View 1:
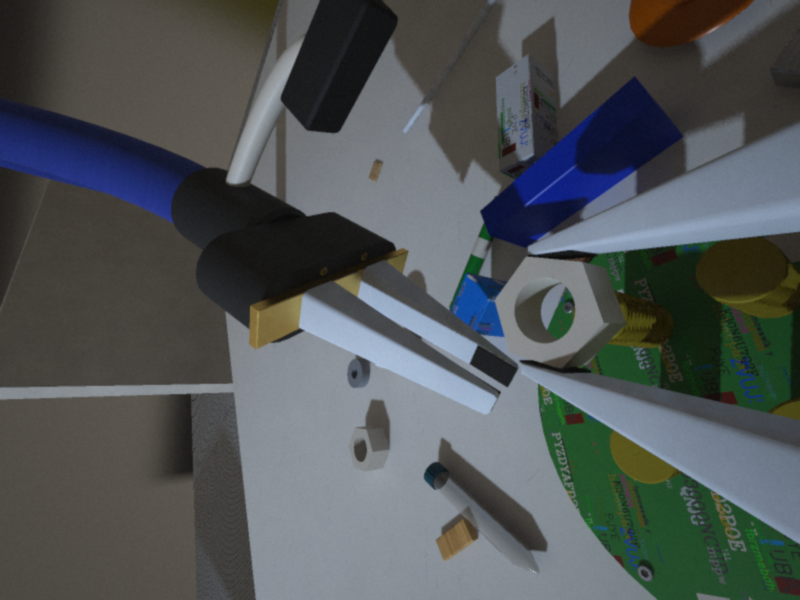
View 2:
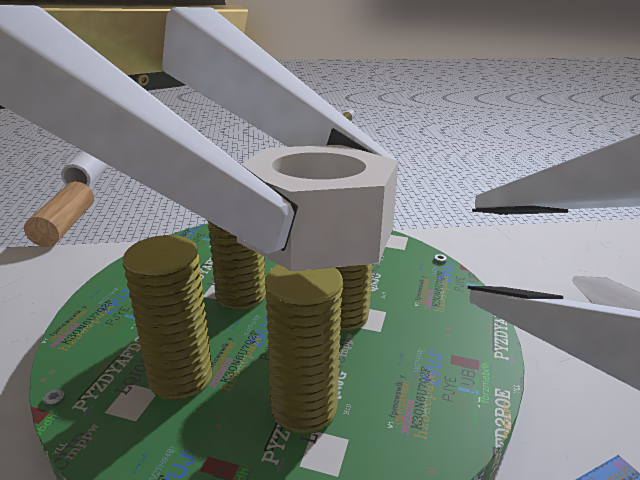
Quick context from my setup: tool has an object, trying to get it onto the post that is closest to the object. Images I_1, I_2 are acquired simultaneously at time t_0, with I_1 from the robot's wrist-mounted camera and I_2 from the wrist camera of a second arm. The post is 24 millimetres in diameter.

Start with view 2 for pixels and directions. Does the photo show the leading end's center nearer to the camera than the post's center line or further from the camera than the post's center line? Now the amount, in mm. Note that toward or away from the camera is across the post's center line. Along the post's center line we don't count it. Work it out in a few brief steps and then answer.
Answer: View 2: leading end at (317, 235), post at (303, 277)
View 1: leading end at (568, 311), post at (597, 314)
Let g be the gap along the axis, d the offset away from view 2's camera, and s the offset to the right in view 2
s ≈ 3.8 mm
In view 2 it looks 11.5 mm out along the axis: 0.83 g + 0.56 d - 0.01 s = 11.5
In view 1 it looks 10.7 mm out along the axis: 0.43 g - 0.66 d + 0.61 s = 10.7
Solving: g = 15.6 mm, d = -2.5 mm
Answer: nearer, 2.5 mm
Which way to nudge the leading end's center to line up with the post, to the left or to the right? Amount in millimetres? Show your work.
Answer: Leading end at (317, 235), post at (303, 277)
Gap along the axis ≈ 15.7 mm
Pushed straight on, it lands at (316, 282)
Its miss has a component of 13.0 px to the right
Scale that way ≈ 3.39 px/mm
Offset = 13.0 / 3.39 = 3.8 mm
Answer: left, 3.8 mm
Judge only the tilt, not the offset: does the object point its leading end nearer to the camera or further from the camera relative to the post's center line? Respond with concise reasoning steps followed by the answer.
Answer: If it were straight, the object would be seen about 61° from end-on
It's seen about 66° from end-on
Its tail end leans 66 - 61 = 5° further from the camera, so its leading end points nearer to the camera
Answer: nearer
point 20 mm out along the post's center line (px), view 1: (574, 310)
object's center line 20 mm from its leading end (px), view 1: (543, 310)
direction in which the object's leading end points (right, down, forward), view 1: [0.75, 0.04, 0.66]
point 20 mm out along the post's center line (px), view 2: (303, 217)
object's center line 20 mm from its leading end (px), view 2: (318, 166)
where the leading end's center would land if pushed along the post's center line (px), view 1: (587, 315)
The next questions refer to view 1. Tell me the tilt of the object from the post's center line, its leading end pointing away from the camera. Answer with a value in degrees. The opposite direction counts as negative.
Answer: 3
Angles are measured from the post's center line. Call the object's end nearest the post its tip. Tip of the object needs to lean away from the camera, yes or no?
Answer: No
